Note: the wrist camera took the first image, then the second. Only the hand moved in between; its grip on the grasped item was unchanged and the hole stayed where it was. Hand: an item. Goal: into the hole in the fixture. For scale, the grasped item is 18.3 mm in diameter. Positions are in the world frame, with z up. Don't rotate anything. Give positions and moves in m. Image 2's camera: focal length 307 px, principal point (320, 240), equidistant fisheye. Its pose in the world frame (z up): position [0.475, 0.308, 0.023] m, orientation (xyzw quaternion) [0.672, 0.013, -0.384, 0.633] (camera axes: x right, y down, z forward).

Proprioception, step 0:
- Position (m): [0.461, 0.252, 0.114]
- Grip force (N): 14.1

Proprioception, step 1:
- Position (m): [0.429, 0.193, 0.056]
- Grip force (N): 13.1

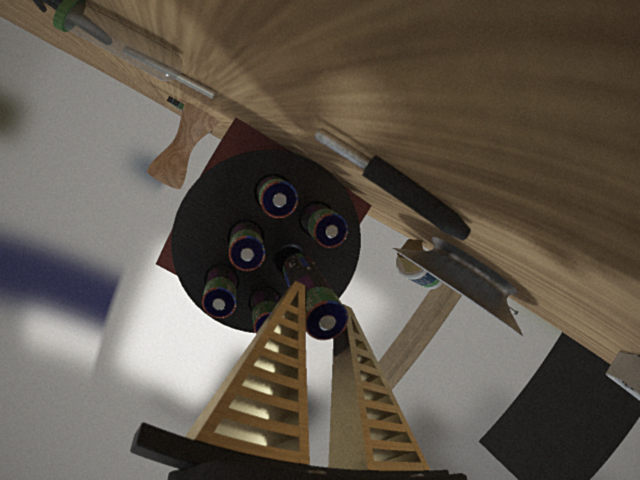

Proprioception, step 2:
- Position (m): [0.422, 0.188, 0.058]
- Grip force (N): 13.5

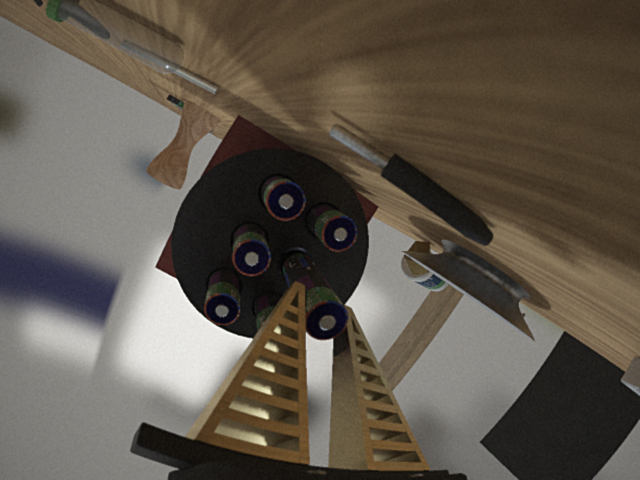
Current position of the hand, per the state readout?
[0.422, 0.188, 0.058]
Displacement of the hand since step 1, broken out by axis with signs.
[-0.007, -0.005, 0.002]
